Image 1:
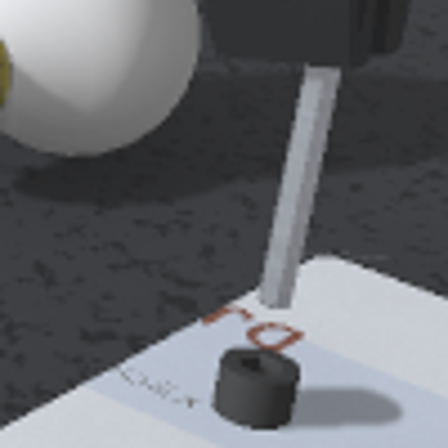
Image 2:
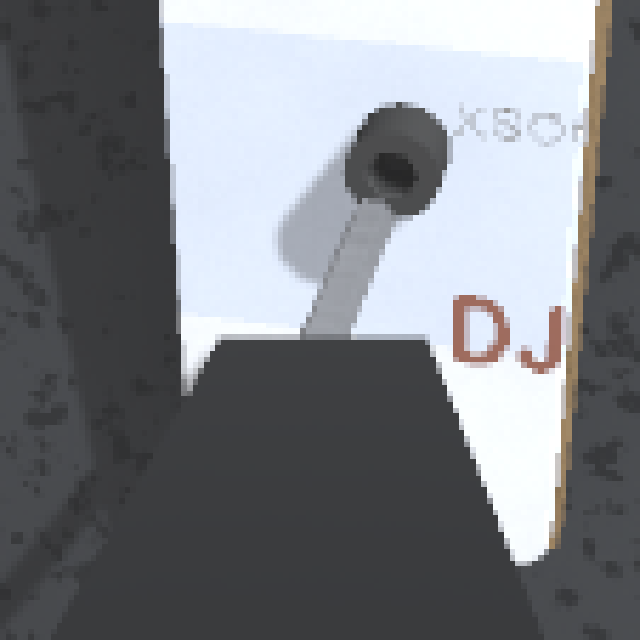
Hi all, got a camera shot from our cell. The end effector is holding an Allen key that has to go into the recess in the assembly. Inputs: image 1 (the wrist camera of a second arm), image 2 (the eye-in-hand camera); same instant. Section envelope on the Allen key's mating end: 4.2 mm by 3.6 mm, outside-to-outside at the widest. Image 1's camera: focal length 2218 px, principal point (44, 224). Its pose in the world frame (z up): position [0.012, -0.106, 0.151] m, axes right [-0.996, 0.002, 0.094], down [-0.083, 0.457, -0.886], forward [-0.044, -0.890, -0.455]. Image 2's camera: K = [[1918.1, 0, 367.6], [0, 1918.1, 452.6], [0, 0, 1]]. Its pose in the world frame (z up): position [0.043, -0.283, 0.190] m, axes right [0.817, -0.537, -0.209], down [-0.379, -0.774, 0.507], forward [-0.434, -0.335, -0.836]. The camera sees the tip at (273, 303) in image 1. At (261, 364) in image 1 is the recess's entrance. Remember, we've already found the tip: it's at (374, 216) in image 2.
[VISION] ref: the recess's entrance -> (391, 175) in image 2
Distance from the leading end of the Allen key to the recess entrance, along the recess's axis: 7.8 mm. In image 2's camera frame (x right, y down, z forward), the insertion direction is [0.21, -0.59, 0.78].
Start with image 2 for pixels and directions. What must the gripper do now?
It's lined up and straight, so push it straight in.
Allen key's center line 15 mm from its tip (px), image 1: (299, 181)
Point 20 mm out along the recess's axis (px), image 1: (294, 205)
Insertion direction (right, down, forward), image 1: [-0.15, 0.91, 0.38]
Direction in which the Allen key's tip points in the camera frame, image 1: [-0.15, 0.91, 0.38]
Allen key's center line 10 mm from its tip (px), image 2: (351, 272)
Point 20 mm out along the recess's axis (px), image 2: (345, 284)
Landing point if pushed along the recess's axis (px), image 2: (391, 175)
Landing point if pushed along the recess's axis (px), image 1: (261, 364)
